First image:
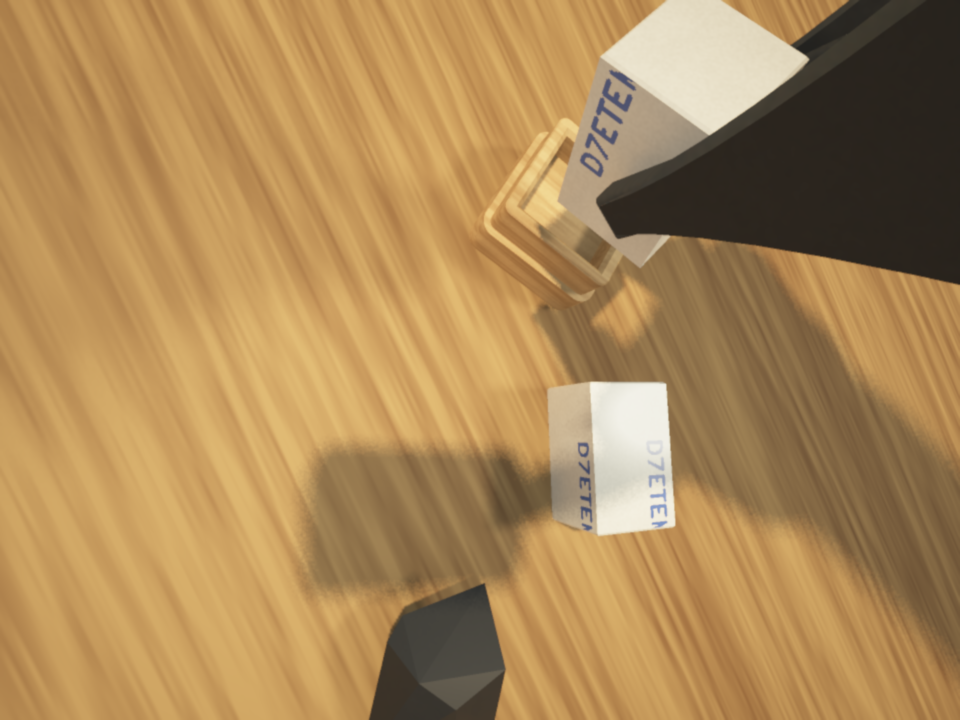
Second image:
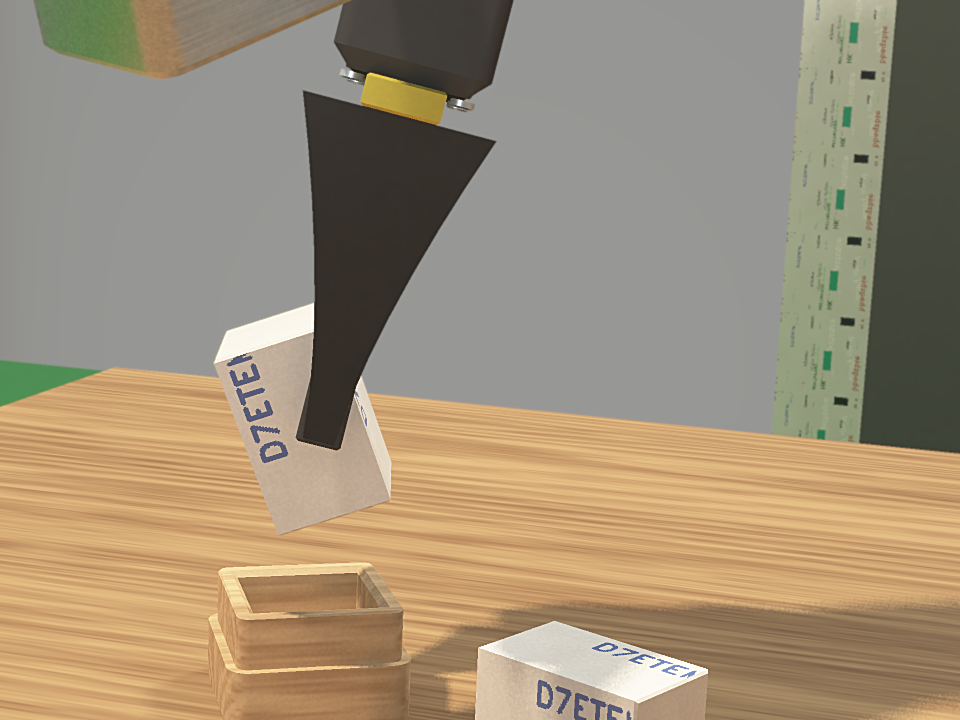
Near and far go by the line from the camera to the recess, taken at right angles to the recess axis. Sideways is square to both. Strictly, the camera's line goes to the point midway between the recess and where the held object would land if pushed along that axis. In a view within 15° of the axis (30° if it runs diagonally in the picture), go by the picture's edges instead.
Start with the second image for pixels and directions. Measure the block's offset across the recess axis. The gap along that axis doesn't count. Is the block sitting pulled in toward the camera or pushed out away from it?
Pulled in toward the camera, 9.2 mm.

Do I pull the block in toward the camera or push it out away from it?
Push it out away from the camera, 9.2 mm.

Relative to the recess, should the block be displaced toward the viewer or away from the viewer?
Away from the viewer

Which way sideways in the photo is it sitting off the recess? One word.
right

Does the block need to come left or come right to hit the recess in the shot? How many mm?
Left, 5.7 mm

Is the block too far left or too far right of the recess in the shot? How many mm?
Right, 5.7 mm

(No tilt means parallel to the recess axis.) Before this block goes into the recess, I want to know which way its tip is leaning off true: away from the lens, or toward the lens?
Away from the lens

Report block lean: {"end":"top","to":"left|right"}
{"end":"top","to":"left"}
